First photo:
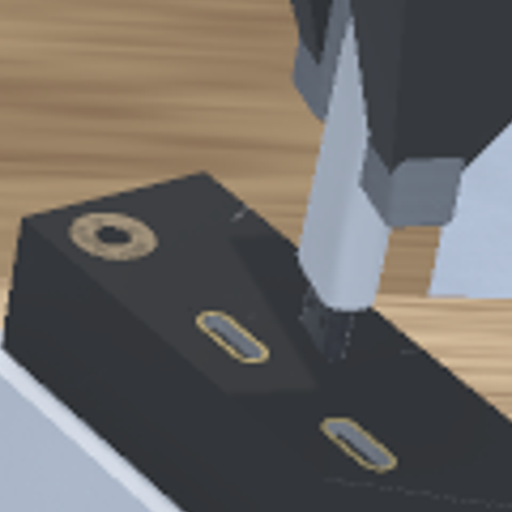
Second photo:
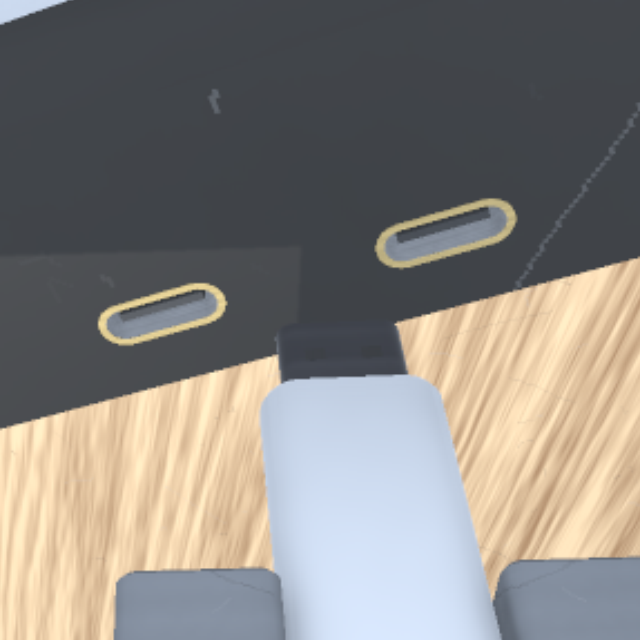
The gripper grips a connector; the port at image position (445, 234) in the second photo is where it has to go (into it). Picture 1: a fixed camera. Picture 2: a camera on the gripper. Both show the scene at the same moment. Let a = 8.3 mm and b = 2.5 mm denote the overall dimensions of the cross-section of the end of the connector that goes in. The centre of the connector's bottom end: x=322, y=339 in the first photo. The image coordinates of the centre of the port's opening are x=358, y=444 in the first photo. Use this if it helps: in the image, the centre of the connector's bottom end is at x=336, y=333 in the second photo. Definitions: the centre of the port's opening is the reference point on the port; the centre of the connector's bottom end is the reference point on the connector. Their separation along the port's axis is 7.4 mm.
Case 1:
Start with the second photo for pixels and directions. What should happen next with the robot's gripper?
Twist the connector 18 deg counterclockwise, as seen from its back end. Shift the connector 8.5 mm right. Then slide it straight in.
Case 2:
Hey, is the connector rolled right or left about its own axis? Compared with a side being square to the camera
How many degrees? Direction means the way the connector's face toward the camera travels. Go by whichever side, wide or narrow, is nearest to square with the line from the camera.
right, 10 deg
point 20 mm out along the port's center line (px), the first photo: x=392, y=277
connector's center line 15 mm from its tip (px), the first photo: x=349, y=214
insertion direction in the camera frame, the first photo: [-0.14, 0.87, 0.46]
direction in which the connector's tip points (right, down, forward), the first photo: [-0.16, 0.87, 0.47]
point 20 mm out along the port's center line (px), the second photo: x=499, y=445
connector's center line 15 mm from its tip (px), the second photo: x=365, y=503
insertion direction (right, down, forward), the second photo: [-0.01, -0.70, 0.71]
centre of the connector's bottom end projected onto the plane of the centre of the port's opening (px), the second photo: x=326, y=263
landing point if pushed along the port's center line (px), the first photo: x=310, y=399
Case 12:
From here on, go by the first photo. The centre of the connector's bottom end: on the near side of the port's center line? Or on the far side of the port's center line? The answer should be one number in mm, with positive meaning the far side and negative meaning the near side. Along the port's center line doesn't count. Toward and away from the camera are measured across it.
6.4
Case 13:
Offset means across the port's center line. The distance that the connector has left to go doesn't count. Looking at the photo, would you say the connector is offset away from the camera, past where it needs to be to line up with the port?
Yes
